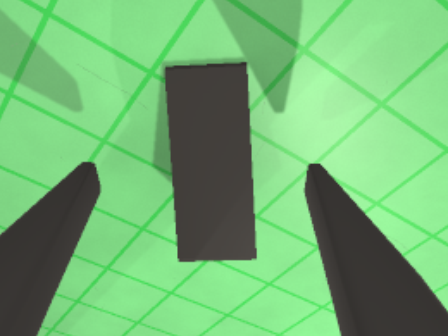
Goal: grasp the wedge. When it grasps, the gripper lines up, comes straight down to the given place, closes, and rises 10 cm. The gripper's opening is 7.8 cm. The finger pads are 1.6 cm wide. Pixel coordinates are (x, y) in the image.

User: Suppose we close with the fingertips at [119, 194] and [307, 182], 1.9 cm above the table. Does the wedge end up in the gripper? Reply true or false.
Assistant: true
